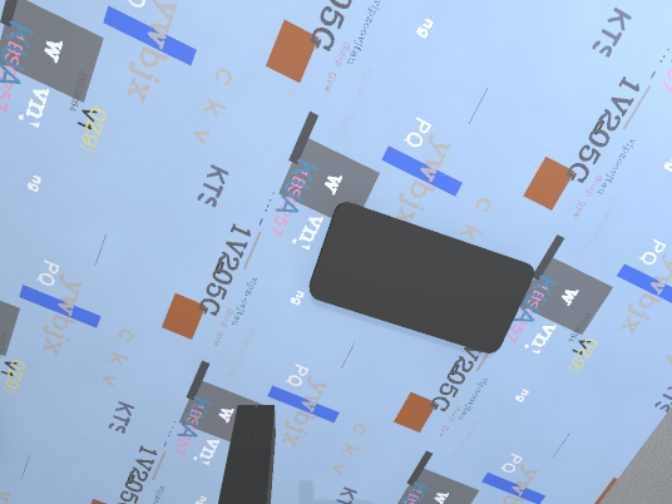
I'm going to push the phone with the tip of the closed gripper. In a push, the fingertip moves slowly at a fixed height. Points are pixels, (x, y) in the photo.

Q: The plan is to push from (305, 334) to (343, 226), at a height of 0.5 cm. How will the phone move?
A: It slides, and turns clockwise by about 30° (seen from above).
